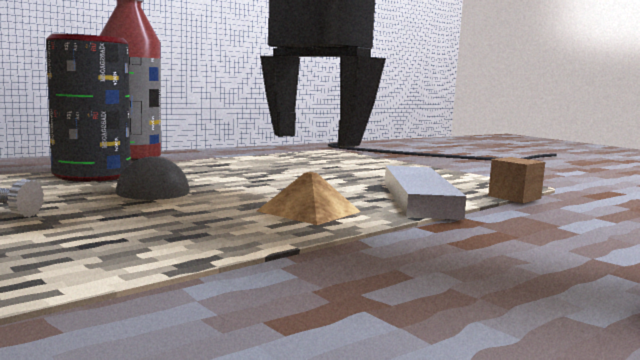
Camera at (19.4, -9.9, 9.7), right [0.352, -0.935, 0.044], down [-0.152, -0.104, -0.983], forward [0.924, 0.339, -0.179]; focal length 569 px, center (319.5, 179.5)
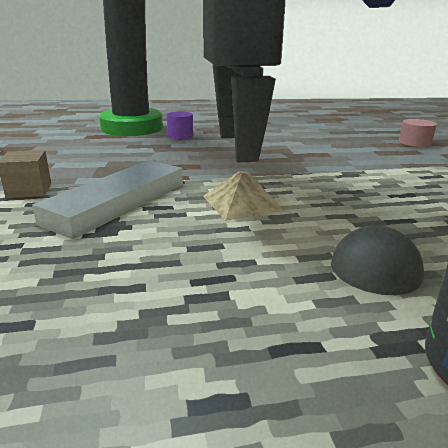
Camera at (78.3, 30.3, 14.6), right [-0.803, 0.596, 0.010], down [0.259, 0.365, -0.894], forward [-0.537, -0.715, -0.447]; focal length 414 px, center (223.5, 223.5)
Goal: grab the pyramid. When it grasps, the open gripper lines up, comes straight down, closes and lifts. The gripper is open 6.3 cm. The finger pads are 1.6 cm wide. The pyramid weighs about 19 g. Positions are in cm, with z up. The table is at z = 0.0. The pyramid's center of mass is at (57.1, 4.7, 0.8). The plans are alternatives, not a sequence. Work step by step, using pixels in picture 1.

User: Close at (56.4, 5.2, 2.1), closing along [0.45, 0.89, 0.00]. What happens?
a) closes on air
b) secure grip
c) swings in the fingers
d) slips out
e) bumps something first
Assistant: Open fingertips: (273, 176) and (331, 191)
Their height above the table: 2.1 cm
Way in: clear.
The fingers overlap it by 0.7 cm from their tips.
They meet a corner or a slope.
That's too steep for friction to hold.
Answer: d

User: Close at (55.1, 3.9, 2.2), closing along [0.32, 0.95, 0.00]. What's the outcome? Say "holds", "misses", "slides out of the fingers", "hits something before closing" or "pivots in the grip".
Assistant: Open fingertips: (277, 181) and (347, 195)
Their height above the table: 2.2 cm
Way in: clear.
The fingers overlap it by 0.2 cm from their tips.
They meet a corner or a slope.
That's too steep for friction to hold.
Answer: slides out of the fingers
